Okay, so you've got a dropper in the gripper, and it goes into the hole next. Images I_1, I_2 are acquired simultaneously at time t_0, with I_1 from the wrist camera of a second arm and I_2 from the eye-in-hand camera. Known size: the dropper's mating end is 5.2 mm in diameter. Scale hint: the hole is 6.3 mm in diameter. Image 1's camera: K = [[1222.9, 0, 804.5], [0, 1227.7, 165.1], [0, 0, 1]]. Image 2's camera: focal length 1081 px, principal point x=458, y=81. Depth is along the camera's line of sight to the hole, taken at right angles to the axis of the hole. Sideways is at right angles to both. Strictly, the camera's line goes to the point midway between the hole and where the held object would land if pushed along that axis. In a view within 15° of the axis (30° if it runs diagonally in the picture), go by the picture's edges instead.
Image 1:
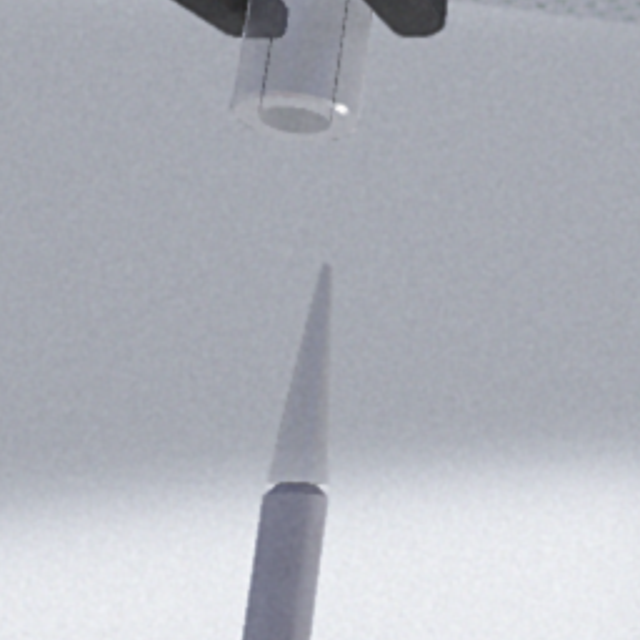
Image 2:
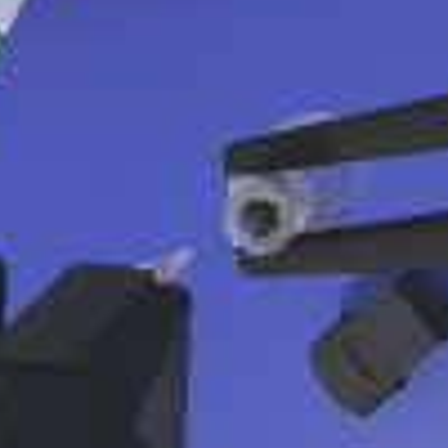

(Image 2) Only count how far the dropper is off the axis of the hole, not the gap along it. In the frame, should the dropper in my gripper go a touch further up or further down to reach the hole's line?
up
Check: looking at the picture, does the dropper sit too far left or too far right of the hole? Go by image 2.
Too far left
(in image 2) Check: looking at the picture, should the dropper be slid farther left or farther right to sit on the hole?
Farther right
